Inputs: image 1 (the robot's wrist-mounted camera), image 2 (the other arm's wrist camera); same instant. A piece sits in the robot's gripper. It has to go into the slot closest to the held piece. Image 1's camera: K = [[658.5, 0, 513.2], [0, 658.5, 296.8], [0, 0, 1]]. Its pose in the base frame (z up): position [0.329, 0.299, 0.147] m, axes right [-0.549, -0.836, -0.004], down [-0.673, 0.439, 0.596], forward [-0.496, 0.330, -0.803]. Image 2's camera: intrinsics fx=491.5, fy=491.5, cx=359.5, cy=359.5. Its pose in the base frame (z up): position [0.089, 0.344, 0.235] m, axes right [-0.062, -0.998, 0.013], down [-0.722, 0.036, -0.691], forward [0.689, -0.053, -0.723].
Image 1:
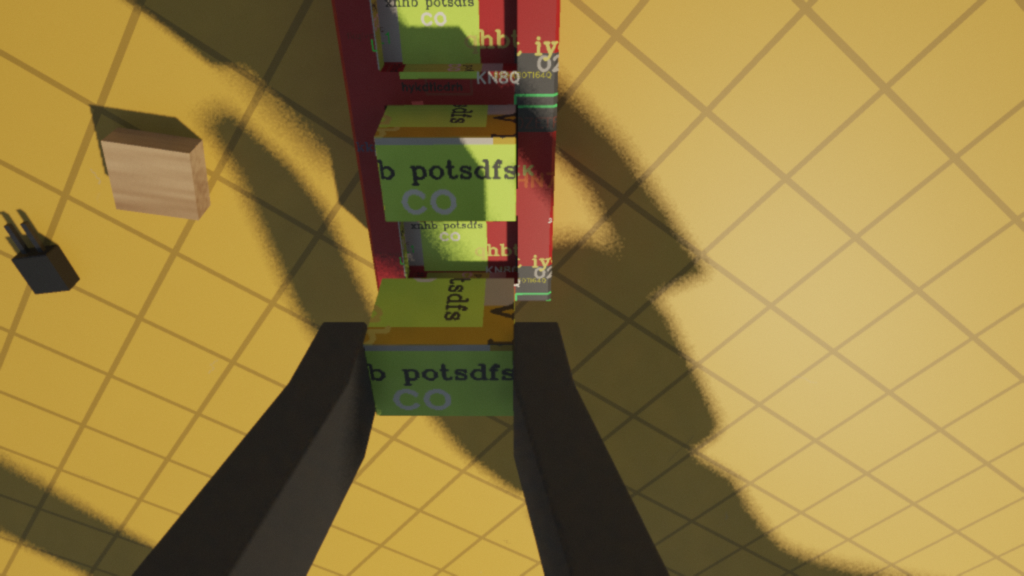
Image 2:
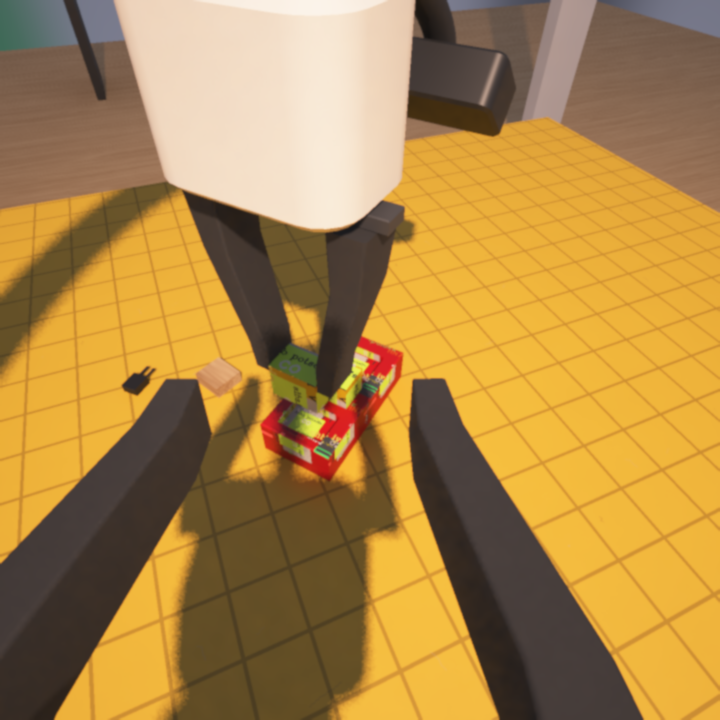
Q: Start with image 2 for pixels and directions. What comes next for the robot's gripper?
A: It's lined up and straight, so slide it straight in.
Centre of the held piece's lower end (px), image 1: (451, 313)
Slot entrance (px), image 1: (460, 251)
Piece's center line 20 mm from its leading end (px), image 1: (442, 375)
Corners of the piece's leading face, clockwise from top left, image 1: (382, 278), (514, 277), (514, 346), (392, 346)
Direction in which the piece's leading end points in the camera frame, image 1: [0.01, -0.60, 0.80]
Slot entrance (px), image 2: (309, 419)
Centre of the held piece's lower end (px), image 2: (305, 391)
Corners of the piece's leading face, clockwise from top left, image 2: (293, 370), (337, 389), (317, 414), (273, 393)
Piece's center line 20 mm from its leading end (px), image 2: (302, 365)
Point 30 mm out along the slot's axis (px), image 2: (305, 385)
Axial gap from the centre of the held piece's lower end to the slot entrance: 25 mm
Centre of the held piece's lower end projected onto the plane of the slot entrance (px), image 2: (308, 419)
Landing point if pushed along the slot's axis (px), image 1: (459, 252)
